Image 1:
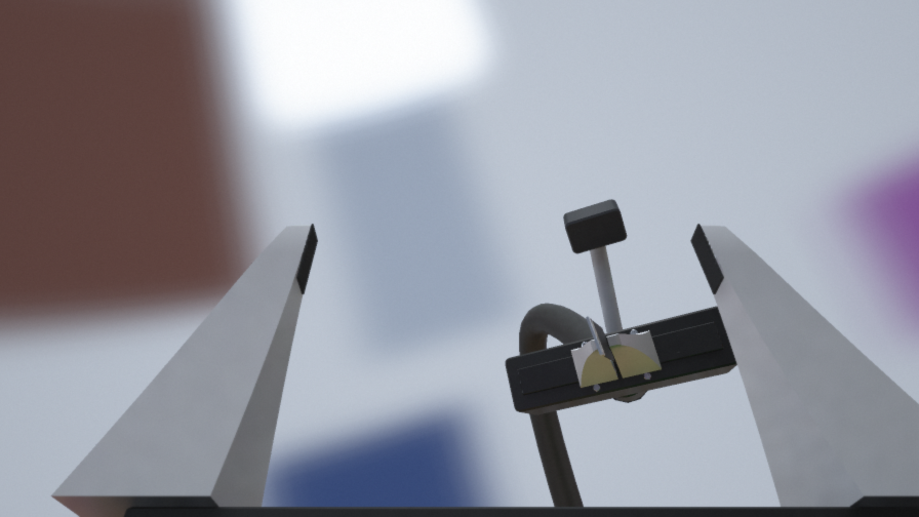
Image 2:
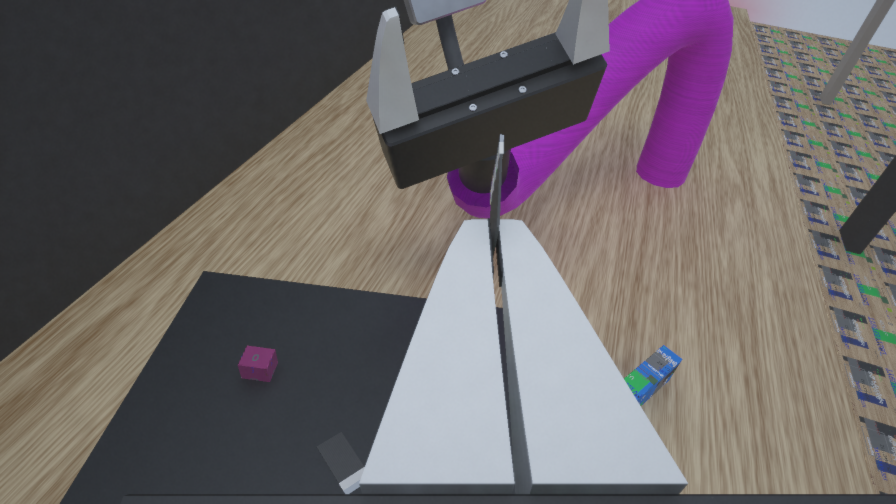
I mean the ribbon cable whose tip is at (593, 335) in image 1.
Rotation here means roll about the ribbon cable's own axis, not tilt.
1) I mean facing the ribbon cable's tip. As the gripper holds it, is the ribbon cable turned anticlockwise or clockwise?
Anticlockwise
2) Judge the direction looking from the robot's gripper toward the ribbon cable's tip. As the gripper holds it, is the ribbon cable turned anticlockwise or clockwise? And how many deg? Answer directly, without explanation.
Clockwise, 4.8°
